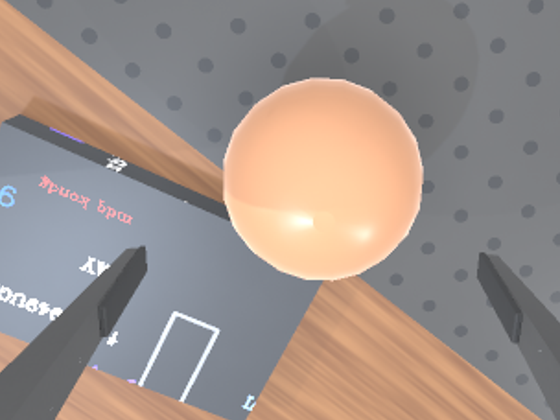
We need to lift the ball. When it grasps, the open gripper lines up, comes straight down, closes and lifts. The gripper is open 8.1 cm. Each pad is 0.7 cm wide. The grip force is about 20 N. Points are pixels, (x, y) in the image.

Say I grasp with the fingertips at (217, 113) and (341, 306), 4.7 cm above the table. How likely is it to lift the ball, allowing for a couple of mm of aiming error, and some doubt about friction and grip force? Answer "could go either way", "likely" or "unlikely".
could go either way
